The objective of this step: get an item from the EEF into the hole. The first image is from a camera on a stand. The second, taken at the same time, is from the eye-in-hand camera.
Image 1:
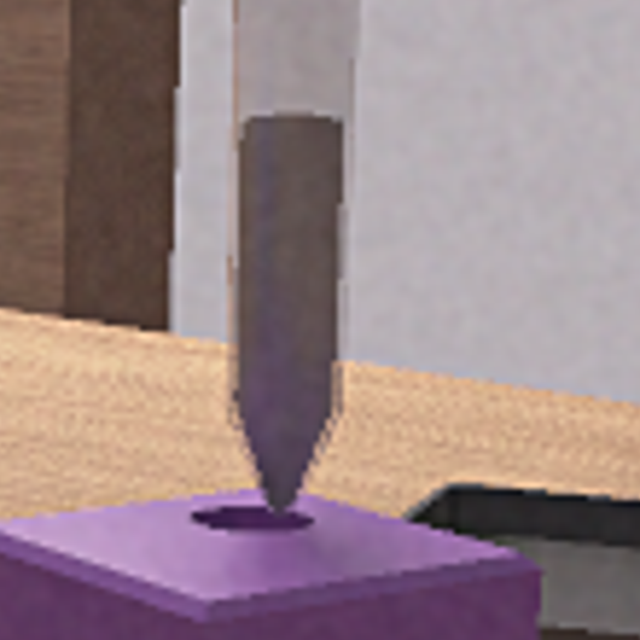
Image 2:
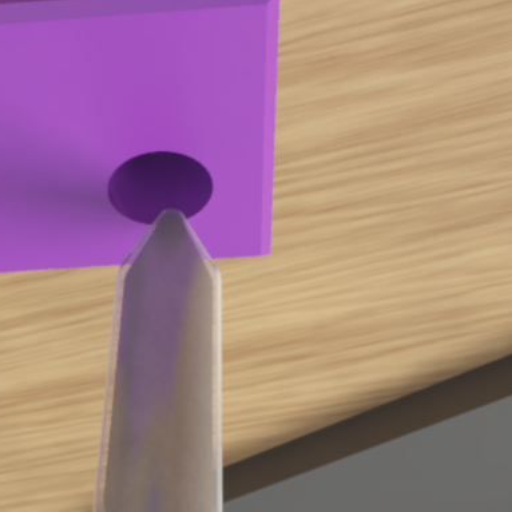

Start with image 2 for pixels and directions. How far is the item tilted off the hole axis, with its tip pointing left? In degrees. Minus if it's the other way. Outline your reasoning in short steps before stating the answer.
Tip at (171, 217)
50 mm back along its center line: (158, 489)
If it were straight, that would be at (191, 507)
The difference has a component of 31.6 px left
At about 7.97 px/mm, that's 31.6 / 7.97 = 4.0 mm
Its tail end leans asin(4.0 / 50) = 5° that way, so its tip points right
=> -5

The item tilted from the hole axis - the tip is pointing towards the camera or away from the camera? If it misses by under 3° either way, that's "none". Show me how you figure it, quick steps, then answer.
Tip at (171, 217)
50 mm back along its center line: (158, 489)
If it were straight, that would be at (191, 507)
The difference has a component of 16.5 px towards the camera
At about 3.82 px/mm, that's 16.5 / 3.82 = 4.3 mm
Its tail end leans asin(4.3 / 50) = 5° that way, so its tip points away from the camera
=> Away

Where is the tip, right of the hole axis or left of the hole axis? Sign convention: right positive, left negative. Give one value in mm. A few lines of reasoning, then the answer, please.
Tip at (171, 217), hole at (160, 189)
Gap along the axis ≈ 0.4 mm
Pushed straight in, it lands at (171, 216)
Its miss has a component of 9.7 px right
Scale that way ≈ 6.29 px/mm
Offset = 9.7 / 6.29 = 1.5 mm
=> 1.5

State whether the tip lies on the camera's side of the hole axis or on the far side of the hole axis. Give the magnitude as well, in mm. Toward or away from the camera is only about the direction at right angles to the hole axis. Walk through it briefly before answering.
Image 2: tip at (171, 217), hole at (160, 189)
Image 1: tip at (280, 509), hole at (251, 519)
Let g be the gap along the axis, d the offset away from image 2's camera, and s the offset to the right in image 2
s ≈ 1.5 mm
In image 2 it looks 4.6 mm out along the axis: 0.72 g + 0.7 d = 4.6
In image 1 it looks 1.5 mm out along the axis: 0.98 g + 0.13 d + 0.16 s = 1.5
Solving: g = 0.5 mm, d = 6.1 mm
=> Far side, 6.1 mm

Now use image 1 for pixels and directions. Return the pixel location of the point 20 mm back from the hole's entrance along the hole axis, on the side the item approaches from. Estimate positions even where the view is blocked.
(258, 371)

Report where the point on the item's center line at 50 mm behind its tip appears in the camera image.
(291, 141)

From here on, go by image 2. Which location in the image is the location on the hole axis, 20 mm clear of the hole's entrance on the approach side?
(166, 289)

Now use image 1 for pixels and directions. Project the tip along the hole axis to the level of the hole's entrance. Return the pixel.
(280, 512)
